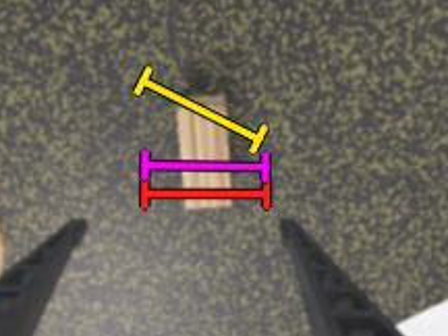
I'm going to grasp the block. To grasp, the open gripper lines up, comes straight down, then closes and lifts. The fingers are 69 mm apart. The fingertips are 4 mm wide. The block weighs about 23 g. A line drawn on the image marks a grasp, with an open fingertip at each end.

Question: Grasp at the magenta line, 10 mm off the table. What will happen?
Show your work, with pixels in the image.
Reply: Open fingertips: (145, 165) and (265, 167)
Way in: clear.
The fingers overlap it by 18 mm from their tips.
Width at the pads: 24 mm
Once gripped, the pads press on it about 5° from head-on.
Weight: about 23 g
Center of mass: (205, 151), 10 mm horizontally from the middle of where it's gripped
The pads can hold that.
Answer: It's held firmly, and lifts cleanly.
